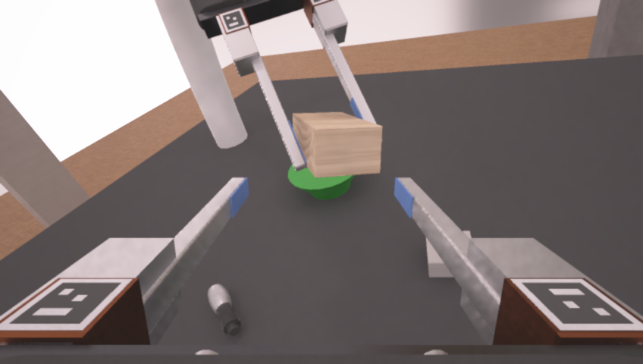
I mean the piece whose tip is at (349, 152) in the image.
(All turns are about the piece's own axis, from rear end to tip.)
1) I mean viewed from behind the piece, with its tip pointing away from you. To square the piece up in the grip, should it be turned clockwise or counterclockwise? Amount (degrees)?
Clockwise, 18°
